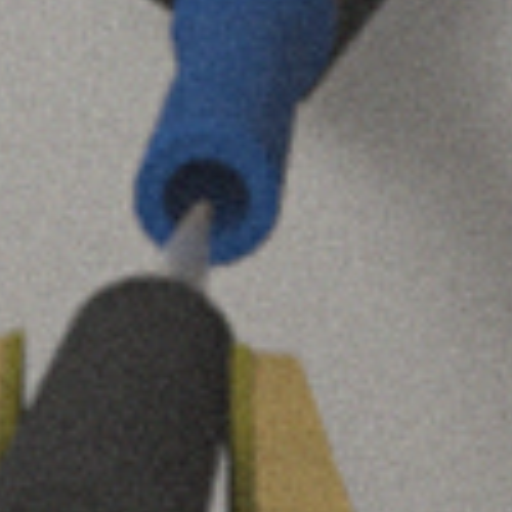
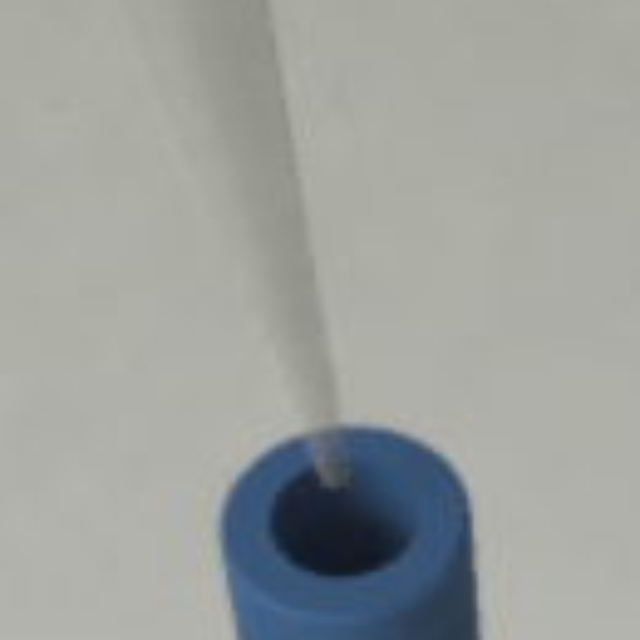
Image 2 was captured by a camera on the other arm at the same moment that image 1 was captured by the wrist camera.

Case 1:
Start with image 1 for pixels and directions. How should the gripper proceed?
Tilt the held dispenser's rear end 6° further from the camera, pivoting on its tip. Then slide it straight in.
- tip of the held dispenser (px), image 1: (202, 210)
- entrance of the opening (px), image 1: (205, 200)
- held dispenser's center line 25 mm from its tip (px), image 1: (175, 288)
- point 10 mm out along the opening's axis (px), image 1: (195, 239)
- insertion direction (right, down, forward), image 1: [0.23, -0.31, 0.92]
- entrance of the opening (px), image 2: (344, 517)
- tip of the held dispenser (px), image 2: (336, 476)
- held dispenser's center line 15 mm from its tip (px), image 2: (276, 273)
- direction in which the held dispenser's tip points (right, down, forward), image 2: [0.17, 0.61, 0.77]
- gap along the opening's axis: 0.33 cm
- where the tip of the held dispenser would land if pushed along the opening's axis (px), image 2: (341, 517)
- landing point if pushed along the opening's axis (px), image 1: (206, 198)
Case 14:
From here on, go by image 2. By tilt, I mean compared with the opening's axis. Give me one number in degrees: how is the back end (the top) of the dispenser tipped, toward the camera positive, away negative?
-2°
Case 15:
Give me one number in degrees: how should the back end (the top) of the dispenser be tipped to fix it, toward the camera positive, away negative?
+2°
